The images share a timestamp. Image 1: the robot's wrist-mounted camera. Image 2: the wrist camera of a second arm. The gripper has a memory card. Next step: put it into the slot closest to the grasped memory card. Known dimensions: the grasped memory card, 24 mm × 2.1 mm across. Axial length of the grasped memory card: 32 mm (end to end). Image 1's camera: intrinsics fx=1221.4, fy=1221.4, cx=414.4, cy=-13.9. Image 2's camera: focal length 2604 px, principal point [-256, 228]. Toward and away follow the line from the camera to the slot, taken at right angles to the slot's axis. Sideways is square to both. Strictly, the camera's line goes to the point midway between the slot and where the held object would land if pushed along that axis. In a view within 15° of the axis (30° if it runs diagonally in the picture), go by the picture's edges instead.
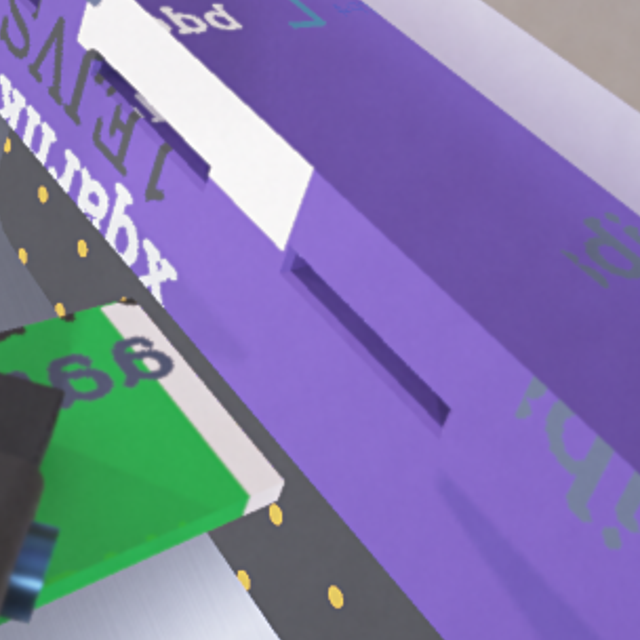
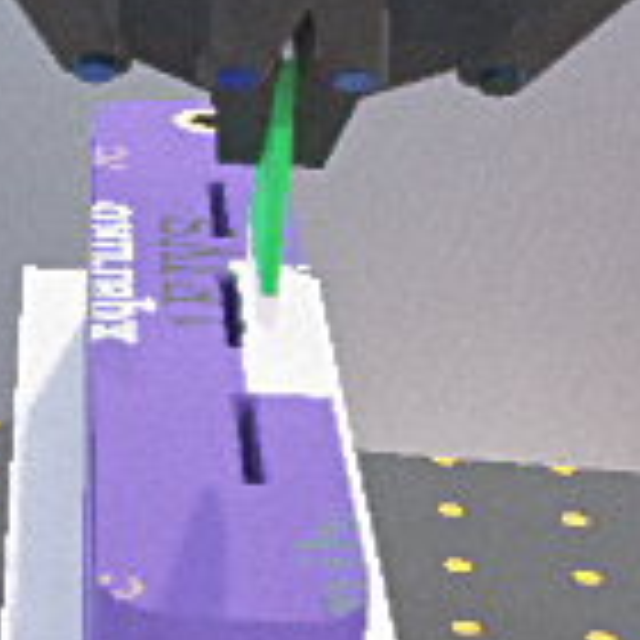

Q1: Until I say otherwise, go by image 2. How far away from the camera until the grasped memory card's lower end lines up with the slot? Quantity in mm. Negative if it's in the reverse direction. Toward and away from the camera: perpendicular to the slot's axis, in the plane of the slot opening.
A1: 0.0
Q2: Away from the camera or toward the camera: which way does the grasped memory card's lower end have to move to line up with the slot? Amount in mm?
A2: 0.0 mm
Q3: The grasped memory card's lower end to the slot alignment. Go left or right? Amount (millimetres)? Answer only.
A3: 0.0 mm
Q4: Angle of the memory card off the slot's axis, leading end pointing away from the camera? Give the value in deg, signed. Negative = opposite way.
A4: 0
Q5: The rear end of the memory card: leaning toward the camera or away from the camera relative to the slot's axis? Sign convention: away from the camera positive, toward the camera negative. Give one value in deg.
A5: 0
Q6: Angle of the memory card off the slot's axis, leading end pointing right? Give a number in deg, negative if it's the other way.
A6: 0
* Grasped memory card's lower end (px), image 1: [201, 392]
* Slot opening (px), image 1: [360, 337]
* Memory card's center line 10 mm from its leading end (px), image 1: [103, 426]
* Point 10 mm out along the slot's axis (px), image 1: [284, 363]
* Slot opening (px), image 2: [249, 437]
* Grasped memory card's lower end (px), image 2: [260, 287]
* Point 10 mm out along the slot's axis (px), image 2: [255, 361]
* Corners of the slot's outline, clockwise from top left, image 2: [234, 395], [253, 396], [266, 482], [245, 481]
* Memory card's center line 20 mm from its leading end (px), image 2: [272, 127]
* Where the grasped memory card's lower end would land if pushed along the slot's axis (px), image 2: [249, 437]
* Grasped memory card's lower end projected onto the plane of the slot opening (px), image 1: [360, 336]
